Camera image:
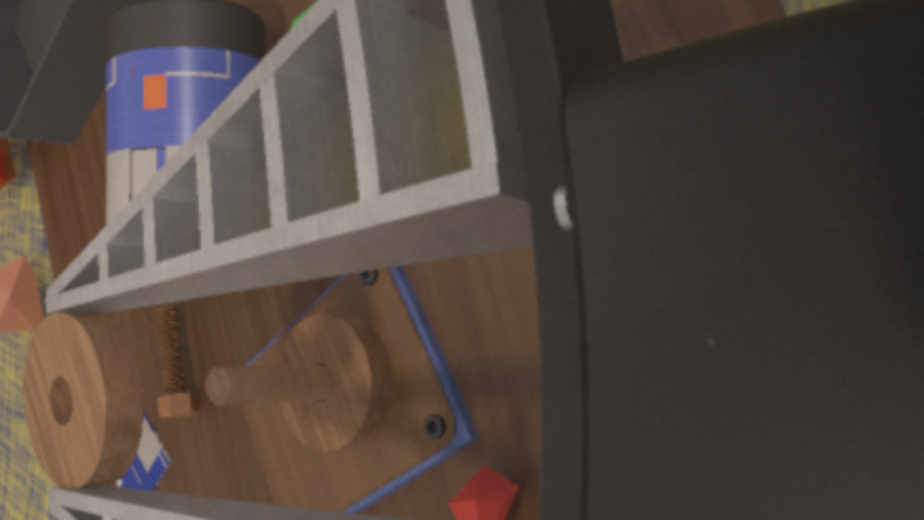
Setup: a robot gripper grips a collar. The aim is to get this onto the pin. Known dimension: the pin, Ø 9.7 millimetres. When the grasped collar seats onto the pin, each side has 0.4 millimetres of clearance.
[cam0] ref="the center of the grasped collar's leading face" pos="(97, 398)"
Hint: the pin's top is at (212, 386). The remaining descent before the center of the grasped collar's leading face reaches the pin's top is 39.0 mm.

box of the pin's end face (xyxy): [205, 374, 219, 398]
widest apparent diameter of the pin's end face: 24 px
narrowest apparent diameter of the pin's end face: 14 px
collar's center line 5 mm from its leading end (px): (77, 399)
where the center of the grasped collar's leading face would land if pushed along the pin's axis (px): (238, 393)
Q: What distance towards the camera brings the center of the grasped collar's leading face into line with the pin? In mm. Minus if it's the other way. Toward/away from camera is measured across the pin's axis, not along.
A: -10.3
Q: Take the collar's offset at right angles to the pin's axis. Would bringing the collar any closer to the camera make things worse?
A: Yes
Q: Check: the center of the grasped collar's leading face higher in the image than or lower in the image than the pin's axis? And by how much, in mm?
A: lower, 1.9 mm
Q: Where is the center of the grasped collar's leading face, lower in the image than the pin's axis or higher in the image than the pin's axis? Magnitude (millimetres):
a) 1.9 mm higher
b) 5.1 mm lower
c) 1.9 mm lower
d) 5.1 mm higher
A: c
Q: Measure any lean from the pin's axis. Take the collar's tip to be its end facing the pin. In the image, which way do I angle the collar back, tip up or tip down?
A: Tip down
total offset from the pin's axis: 10.5 mm
